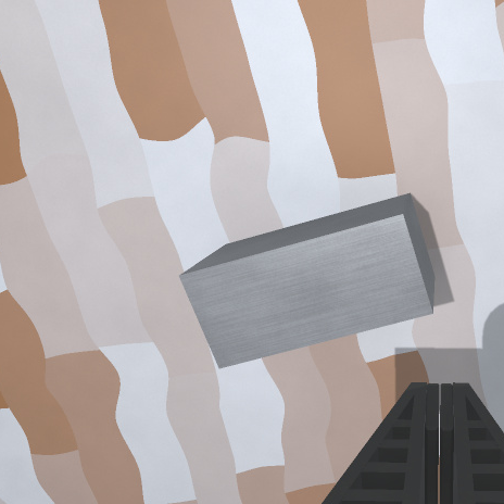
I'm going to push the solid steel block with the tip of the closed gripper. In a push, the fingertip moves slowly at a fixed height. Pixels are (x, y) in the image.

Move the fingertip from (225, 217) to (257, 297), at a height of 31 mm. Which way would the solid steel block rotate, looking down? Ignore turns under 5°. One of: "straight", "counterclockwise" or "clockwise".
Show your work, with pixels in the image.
In the image, it goes mostly down.
The center of mass is at (320, 275). Projected to the push's height, it's at (317, 279).
The push's line passes left of the center of mass.
Pushing down, left of the center of mass, turns it counterclockwise.
Answer: counterclockwise
